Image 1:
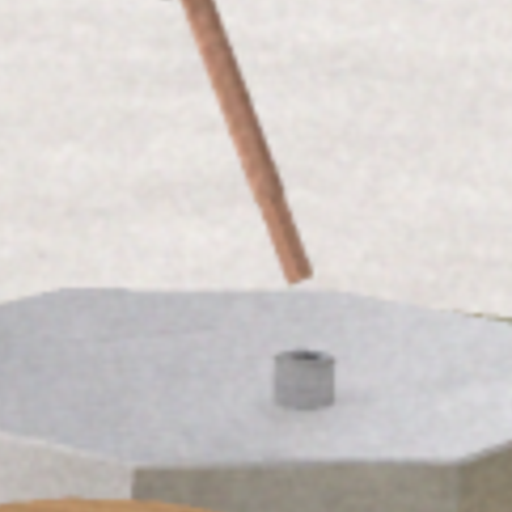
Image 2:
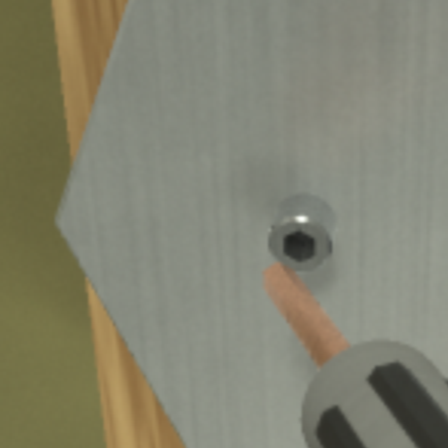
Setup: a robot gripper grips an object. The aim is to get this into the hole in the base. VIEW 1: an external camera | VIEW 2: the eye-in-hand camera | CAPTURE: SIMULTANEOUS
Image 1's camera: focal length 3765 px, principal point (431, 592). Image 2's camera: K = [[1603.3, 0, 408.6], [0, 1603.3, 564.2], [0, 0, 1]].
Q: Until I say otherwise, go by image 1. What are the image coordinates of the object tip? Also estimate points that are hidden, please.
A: (301, 281)
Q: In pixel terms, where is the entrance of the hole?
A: (304, 356)
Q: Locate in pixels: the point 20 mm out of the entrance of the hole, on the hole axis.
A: (310, 182)
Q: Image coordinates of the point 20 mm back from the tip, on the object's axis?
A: (239, 113)
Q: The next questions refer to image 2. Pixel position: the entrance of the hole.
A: (299, 246)
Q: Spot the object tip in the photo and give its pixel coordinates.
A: (277, 277)
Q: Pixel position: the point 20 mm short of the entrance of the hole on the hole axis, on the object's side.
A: (274, 348)
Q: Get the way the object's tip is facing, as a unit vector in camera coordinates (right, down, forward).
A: [-0.29, -0.45, 0.84]
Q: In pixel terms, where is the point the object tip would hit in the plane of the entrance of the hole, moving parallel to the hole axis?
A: (288, 233)
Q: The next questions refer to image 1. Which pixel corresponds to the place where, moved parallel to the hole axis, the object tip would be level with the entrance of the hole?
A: (298, 359)
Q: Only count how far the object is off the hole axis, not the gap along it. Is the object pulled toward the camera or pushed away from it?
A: pulled
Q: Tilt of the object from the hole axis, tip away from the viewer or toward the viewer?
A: Toward
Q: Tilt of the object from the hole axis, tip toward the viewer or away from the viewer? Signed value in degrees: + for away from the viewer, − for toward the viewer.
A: -10.9
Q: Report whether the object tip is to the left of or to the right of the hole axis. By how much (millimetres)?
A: 0.7 mm left
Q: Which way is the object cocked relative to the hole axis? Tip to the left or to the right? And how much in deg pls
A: 22.4° right
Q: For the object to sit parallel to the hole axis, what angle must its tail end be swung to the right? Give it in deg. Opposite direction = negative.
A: 22.4
